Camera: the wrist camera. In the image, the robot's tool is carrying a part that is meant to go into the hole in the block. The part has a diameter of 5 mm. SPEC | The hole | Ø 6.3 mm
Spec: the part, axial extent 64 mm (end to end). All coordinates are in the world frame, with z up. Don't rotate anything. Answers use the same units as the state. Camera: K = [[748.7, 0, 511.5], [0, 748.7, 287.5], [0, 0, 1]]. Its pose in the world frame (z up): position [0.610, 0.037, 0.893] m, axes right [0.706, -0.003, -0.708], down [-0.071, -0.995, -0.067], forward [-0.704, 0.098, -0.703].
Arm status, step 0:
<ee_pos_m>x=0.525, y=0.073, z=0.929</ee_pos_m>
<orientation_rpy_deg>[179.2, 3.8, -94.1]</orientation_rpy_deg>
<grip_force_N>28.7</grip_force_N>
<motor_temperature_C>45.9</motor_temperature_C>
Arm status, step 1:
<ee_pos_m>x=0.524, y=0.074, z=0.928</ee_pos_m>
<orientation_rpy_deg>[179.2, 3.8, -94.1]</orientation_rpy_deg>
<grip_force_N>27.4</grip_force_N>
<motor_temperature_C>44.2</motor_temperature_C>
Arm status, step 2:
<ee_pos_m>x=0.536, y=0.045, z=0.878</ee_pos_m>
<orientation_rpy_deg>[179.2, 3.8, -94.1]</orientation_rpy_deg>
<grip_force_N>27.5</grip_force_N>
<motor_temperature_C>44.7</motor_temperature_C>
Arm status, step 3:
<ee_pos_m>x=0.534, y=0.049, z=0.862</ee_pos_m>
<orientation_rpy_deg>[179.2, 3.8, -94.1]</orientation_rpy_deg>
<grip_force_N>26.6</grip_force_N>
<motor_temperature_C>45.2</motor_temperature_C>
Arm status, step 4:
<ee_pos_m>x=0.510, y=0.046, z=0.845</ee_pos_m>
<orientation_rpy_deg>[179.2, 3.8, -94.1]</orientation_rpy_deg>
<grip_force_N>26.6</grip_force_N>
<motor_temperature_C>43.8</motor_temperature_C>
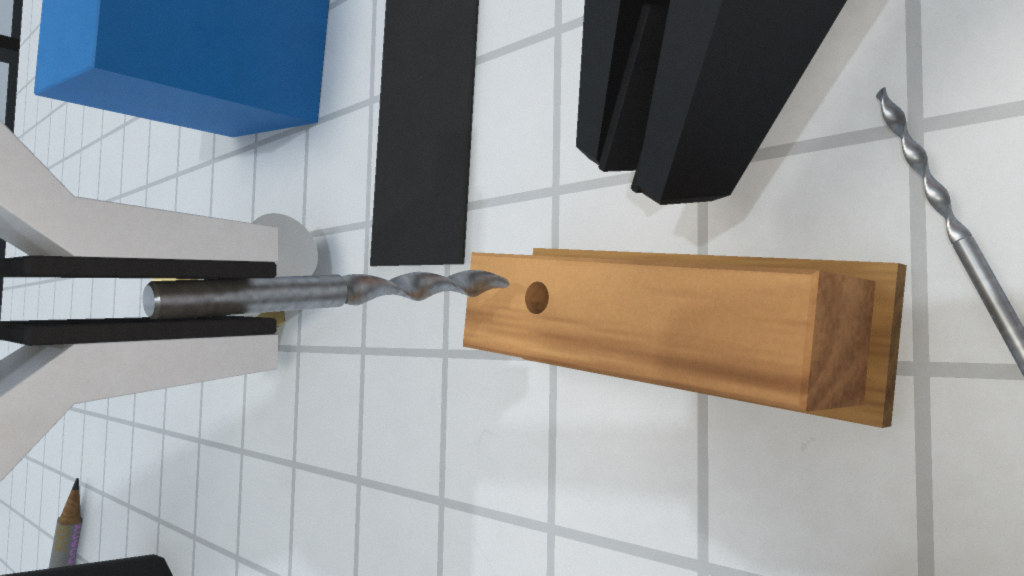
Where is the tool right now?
x=0.510, y=0.046, z=0.845
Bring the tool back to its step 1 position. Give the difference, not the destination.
x=0.014, y=0.028, z=0.083
